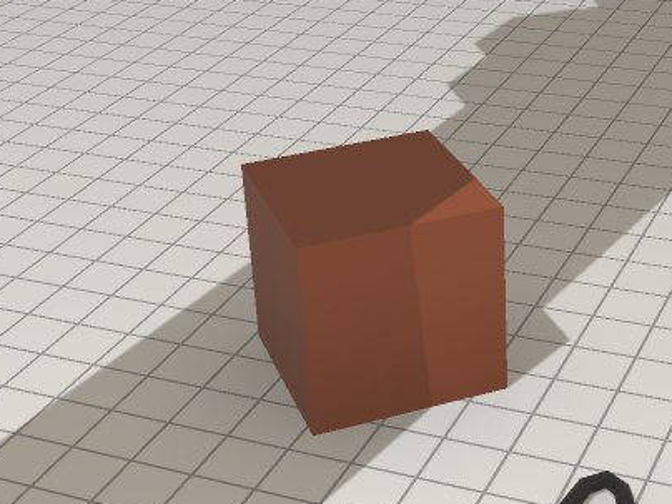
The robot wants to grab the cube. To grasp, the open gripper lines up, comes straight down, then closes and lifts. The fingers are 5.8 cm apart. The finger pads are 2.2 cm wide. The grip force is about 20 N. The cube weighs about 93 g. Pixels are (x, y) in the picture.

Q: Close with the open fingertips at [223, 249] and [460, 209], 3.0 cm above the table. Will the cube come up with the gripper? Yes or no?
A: Yes
